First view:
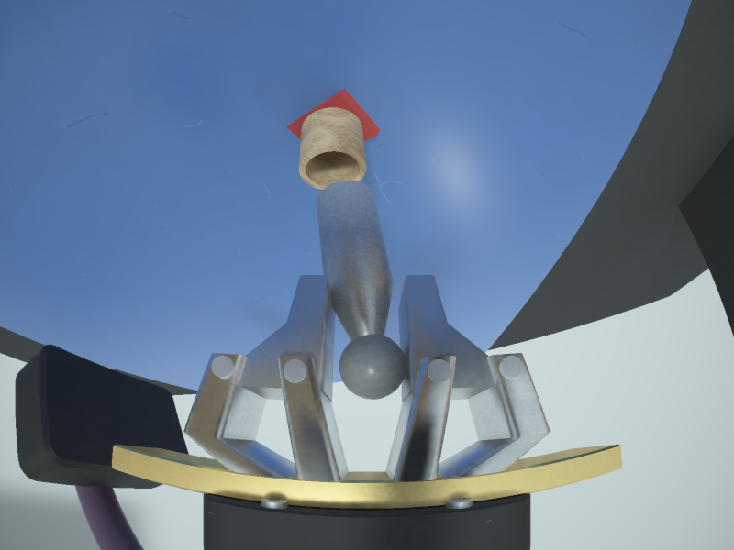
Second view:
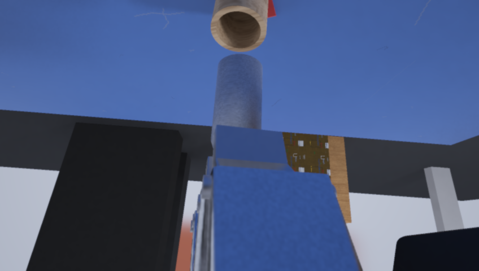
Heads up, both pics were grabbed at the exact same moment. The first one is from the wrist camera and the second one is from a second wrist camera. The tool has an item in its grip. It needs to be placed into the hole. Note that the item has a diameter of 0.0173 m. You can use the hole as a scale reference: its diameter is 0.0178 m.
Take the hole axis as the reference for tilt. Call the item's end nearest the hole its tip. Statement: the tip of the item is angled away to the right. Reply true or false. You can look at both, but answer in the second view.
false

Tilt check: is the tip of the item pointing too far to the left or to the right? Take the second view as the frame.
left

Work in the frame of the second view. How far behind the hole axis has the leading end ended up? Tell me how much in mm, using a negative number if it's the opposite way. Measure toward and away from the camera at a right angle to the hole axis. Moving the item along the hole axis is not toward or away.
4.0

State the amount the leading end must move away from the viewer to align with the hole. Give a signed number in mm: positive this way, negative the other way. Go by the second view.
-4.0

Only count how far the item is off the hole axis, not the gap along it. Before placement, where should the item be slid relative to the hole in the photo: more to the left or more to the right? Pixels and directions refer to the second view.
It should be slid more to the left.

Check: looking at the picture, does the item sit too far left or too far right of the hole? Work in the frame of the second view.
Too far right

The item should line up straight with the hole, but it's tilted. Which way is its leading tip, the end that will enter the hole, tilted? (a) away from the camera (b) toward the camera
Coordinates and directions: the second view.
b
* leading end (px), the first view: [345, 199]
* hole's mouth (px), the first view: [332, 170]
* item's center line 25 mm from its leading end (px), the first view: [356, 272]
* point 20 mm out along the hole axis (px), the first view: [334, 220]
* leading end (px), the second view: [240, 67]
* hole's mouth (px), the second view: [238, 31]
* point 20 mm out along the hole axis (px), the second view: [233, 71]
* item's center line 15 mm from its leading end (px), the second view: [238, 102]
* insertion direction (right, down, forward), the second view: [0.09, -0.90, 0.42]
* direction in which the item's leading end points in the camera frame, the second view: [0.05, -0.94, 0.33]
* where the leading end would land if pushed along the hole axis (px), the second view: [243, 39]
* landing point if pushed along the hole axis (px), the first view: [343, 163]

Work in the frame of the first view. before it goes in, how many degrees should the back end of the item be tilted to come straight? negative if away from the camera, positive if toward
-4°

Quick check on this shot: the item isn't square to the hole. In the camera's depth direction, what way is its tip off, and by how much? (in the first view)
Away from the camera, 4°
